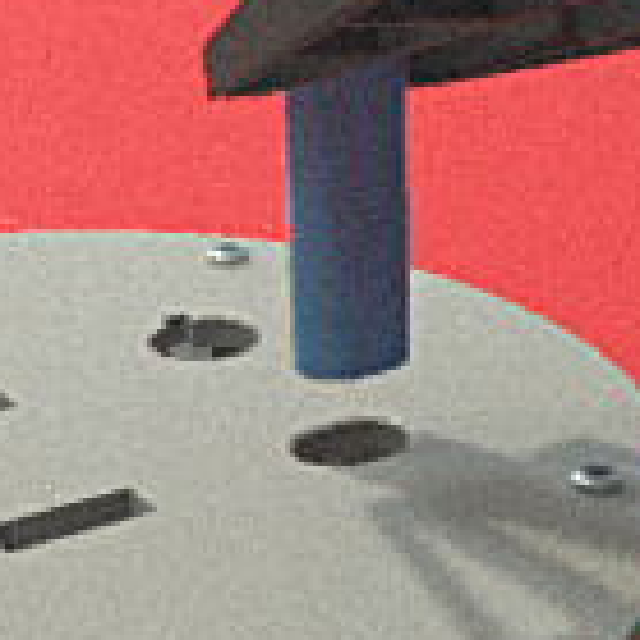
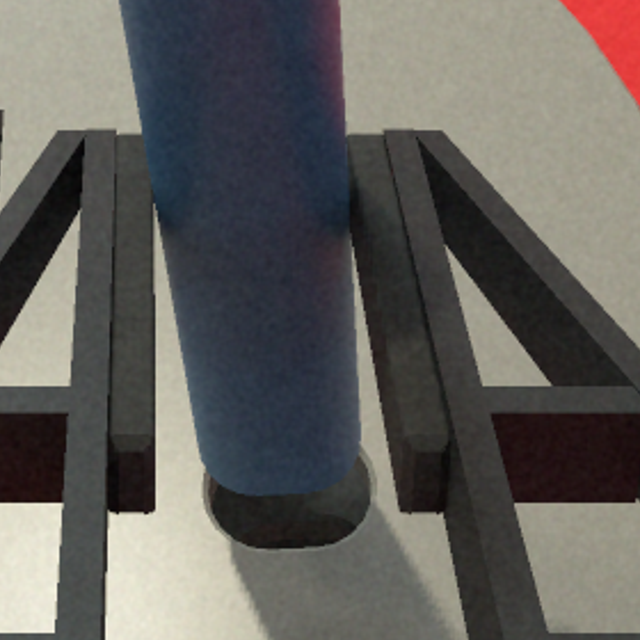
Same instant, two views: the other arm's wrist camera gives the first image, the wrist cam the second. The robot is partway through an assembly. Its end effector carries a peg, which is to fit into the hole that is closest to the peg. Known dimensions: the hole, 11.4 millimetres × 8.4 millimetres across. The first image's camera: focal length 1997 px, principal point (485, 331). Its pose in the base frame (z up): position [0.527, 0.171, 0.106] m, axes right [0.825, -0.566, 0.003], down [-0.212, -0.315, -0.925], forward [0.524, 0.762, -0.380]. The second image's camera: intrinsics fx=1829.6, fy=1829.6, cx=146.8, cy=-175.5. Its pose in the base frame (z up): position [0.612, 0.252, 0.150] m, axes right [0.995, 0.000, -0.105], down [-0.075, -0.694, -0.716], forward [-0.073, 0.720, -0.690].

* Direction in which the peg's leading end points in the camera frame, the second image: [0.10, 0.72, 0.69]
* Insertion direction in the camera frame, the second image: [0.10, 0.72, 0.69]
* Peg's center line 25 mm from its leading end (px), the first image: (344, 87)
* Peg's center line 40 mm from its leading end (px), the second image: (235, 58)
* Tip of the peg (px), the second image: (279, 438)
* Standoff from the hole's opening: 8.1 mm
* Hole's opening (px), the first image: (352, 440)
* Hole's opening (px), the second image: (289, 486)
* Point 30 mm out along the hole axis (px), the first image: (344, 120)
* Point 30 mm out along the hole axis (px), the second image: (262, 245)
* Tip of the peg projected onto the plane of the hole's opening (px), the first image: (353, 444)
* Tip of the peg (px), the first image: (351, 361)

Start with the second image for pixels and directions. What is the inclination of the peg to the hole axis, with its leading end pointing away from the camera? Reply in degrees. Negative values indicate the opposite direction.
0
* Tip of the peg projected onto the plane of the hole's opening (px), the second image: (285, 495)
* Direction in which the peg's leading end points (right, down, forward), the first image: [0.00, 0.93, 0.38]
